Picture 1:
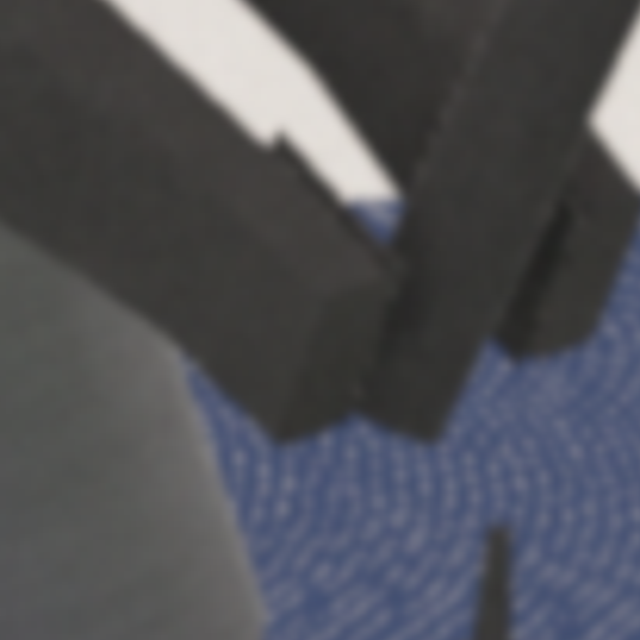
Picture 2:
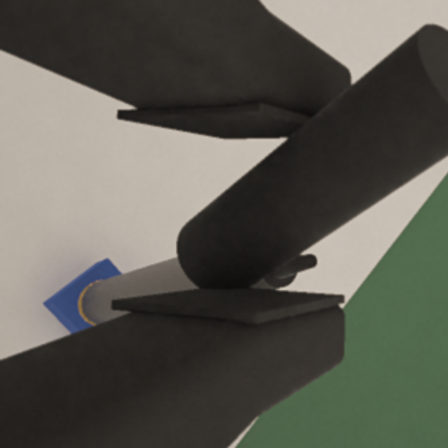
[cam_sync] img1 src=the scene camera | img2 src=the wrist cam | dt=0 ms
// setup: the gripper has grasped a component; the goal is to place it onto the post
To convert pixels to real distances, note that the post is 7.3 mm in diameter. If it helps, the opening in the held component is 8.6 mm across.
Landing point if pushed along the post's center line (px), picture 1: (374, 481)
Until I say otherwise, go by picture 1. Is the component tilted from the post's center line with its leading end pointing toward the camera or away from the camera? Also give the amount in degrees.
Toward, 3°
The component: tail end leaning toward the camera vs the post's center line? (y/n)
No
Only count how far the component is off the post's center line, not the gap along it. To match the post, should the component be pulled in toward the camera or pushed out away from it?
Pulled in
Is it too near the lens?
No
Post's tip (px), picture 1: (500, 526)
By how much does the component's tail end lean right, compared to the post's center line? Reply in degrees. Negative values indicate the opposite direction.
22
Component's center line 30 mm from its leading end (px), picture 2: (376, 137)
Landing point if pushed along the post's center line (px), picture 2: (201, 260)
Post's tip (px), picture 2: (311, 261)
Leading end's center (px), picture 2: (216, 256)
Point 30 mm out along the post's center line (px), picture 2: (438, 235)
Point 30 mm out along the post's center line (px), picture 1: (525, 159)
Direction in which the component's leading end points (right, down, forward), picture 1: [-0.43, 0.88, 0.22]
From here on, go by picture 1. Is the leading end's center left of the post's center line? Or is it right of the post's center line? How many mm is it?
Left, 11 mm
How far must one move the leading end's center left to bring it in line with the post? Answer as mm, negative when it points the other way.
-11
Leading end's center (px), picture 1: (378, 416)
